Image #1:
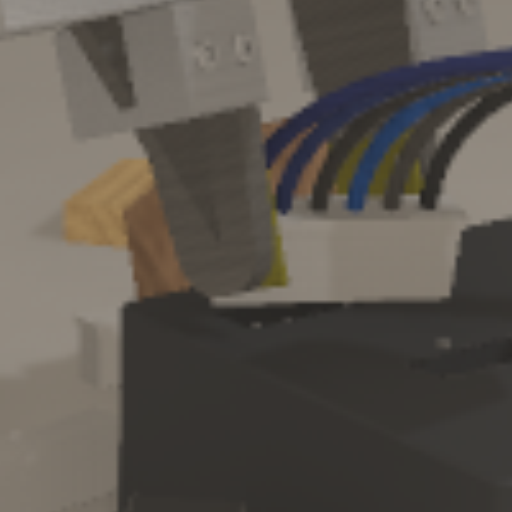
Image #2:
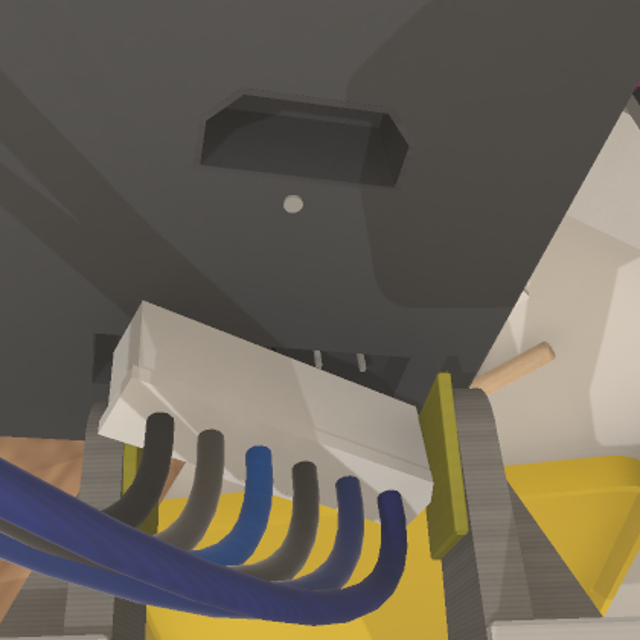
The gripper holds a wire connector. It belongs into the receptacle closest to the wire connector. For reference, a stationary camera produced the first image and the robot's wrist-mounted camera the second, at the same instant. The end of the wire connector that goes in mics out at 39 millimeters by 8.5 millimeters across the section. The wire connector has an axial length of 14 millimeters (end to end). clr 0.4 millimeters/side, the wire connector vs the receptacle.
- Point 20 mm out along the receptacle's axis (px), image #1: (338,176)
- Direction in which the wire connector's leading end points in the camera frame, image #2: [-0.08, -0.66, 0.75]
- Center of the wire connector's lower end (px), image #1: (323,291)
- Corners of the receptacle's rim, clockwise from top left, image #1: (214,313), (411,269), (448,283), (250,329)
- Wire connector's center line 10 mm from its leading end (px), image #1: (332,233)
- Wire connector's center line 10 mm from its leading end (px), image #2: (278,435)
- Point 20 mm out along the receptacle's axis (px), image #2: (260,504)
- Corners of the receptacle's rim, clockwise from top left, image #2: (93,333), (410,357), (390,402), (92,383)

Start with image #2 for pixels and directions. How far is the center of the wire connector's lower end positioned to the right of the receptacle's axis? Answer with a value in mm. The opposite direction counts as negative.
2.5

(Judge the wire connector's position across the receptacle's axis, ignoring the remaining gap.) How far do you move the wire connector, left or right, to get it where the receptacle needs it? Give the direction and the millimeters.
2.5 mm left

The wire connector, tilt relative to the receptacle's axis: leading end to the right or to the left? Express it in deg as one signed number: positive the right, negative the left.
-1.1
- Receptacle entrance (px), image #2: (251,370)
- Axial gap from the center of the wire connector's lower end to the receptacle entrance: 1.7 mm

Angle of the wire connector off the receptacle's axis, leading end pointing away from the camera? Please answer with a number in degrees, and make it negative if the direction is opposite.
7.8

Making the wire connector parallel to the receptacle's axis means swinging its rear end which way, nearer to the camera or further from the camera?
Further

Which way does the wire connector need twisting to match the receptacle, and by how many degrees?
Counterclockwise, 19.9°

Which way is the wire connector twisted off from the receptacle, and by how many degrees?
Clockwise, 19.9°

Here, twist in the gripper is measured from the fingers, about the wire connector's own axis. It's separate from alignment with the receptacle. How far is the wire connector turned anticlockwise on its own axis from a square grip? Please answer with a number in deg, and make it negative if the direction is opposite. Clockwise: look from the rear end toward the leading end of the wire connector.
-31.5
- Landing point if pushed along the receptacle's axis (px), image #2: (271,368)
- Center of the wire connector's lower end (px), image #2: (272,379)
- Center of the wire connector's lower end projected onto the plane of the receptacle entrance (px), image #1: (323,302)
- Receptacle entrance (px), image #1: (333,298)
